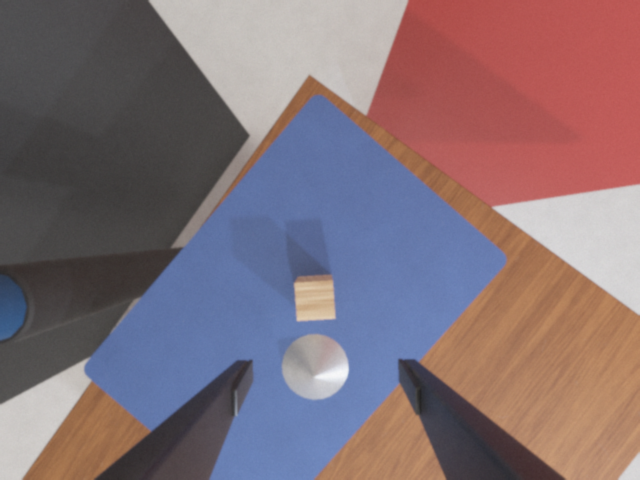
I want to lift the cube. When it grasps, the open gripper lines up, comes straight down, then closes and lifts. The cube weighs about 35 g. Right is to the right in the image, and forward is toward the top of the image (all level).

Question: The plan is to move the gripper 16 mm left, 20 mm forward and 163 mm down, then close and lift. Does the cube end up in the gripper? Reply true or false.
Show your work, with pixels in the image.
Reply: Open fingertips: (275, 278) and (343, 278)
Their height above the table: 18 mm
Way in: clear.
The fingers overlap it by 21 mm from their tips.
Width at the pads: 38 mm
Once gripped, the pads press on it head-on.
Weight: about 35 g
Center of mass: (315, 296), 18 mm horizontally from the middle of where it's gripped
The pads can hold that.
Answer: true

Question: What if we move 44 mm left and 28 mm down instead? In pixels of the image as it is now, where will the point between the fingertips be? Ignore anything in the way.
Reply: (252, 346)

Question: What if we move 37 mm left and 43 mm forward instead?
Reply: (252, 284)

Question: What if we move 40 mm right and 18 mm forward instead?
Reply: (406, 334)

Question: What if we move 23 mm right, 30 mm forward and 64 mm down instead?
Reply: (356, 286)
